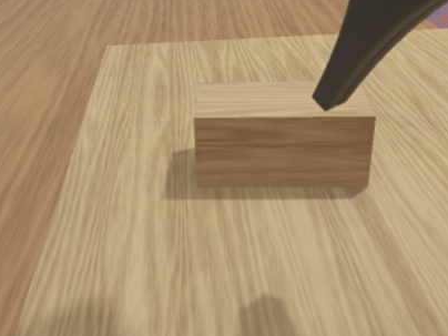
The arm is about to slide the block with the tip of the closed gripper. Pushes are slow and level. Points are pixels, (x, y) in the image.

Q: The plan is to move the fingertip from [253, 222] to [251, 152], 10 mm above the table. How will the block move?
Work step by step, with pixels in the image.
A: In the image, it goes mostly up.
The center of mass is at [280, 132]. Projected to the push's height, it's at [279, 149].
The push's line passes left of the center of mass.
Pushing up, left of the center of mass, turns it clockwise.
Answer: It slides, and turns clockwise by about 25° (seen from above).
